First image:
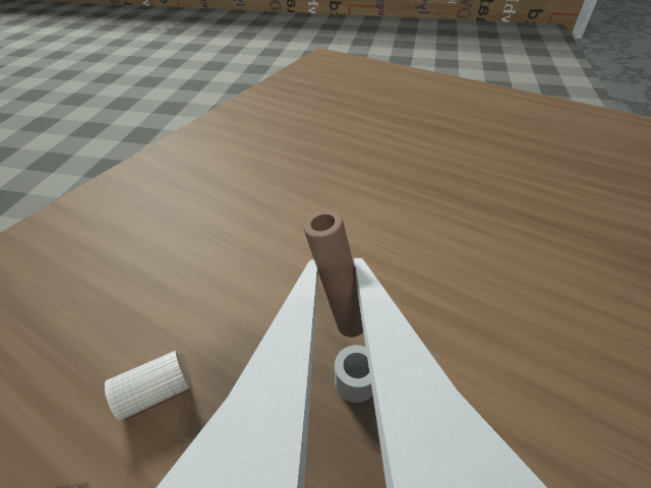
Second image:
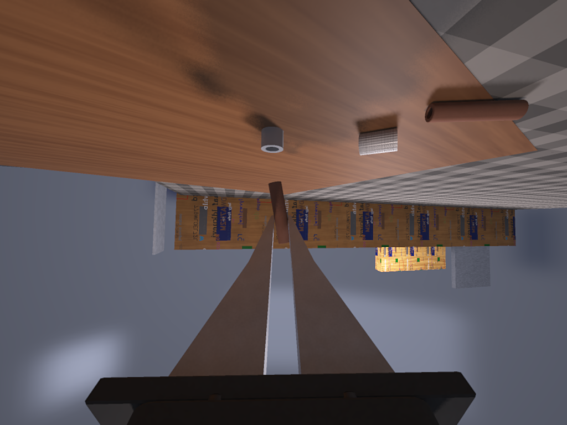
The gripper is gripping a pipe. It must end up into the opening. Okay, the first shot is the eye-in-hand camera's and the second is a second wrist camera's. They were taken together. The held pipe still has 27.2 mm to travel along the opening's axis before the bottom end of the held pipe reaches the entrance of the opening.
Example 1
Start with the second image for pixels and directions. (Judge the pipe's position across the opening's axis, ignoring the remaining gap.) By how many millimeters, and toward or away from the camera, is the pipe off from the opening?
1.7 mm away from the camera.
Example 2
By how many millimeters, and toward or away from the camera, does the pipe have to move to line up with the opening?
1.7 mm toward the camera.
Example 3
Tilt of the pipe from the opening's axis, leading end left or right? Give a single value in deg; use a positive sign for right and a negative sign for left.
-11
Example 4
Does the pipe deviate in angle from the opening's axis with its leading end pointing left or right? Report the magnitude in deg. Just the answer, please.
11° left
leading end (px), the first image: (352, 323)
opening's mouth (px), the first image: (357, 365)
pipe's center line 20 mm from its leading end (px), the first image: (342, 289)
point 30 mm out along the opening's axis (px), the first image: (360, 323)
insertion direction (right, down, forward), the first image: [0.02, 0.70, 0.71]
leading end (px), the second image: (274, 182)
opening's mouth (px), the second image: (272, 149)
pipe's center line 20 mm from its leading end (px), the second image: (279, 207)
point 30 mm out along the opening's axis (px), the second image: (271, 185)
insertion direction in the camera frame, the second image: [0.02, -1.00, 0.04]
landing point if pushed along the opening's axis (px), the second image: (275, 149)
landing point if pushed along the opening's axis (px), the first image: (350, 361)
